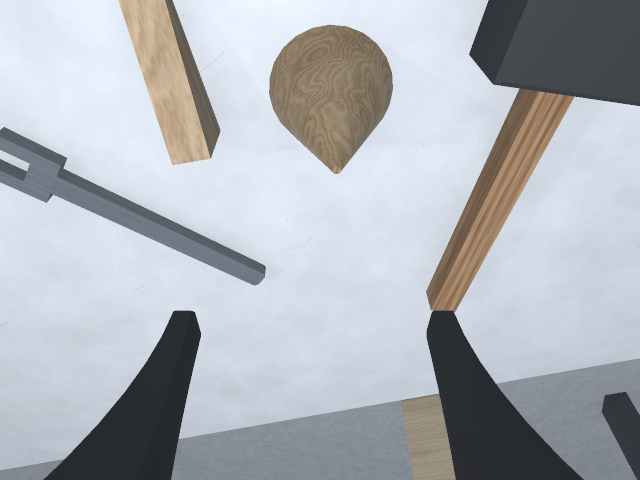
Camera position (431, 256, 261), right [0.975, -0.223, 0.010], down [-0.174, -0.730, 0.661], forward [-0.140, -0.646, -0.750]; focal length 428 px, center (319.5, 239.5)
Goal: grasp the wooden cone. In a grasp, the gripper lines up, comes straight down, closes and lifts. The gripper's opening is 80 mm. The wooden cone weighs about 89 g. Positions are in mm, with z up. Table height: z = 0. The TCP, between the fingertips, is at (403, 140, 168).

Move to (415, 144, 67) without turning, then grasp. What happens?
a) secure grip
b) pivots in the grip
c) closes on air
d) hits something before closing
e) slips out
a

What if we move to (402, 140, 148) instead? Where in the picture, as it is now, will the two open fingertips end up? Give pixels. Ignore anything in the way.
(207, 279) and (416, 279)

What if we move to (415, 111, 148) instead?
(262, 319) and (451, 318)
